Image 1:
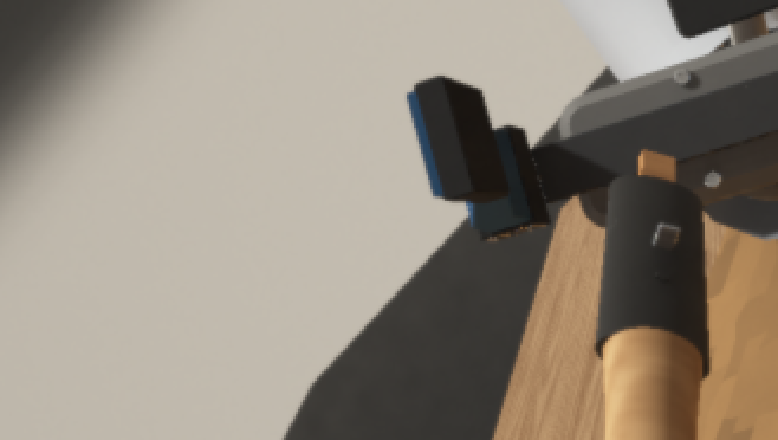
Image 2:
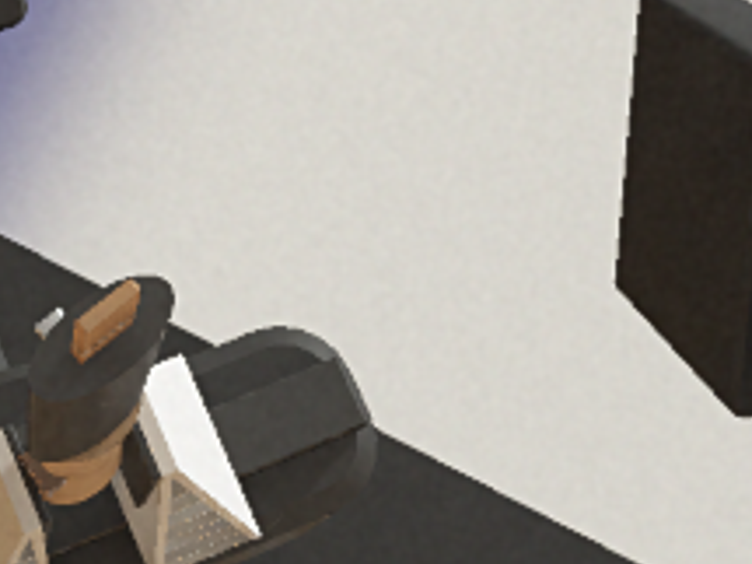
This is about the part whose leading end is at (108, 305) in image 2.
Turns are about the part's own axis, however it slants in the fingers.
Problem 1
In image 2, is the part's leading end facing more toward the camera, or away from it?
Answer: Toward
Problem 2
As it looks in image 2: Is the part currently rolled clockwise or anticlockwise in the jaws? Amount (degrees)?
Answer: Anticlockwise, 16 degrees
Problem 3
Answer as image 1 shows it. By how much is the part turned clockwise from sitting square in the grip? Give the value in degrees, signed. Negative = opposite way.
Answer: +16
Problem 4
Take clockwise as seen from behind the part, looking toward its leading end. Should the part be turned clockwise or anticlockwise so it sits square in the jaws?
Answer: Anticlockwise
